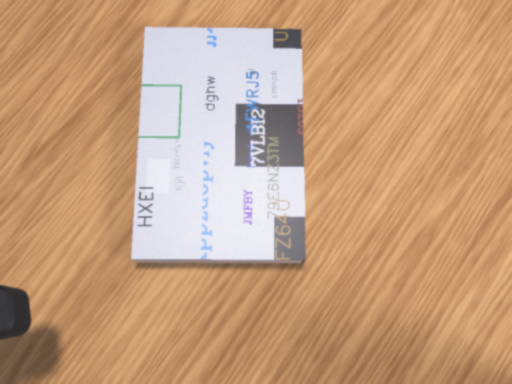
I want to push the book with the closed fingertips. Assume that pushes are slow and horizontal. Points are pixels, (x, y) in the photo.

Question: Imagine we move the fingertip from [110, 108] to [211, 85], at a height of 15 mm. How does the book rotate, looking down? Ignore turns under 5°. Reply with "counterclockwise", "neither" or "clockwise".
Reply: clockwise
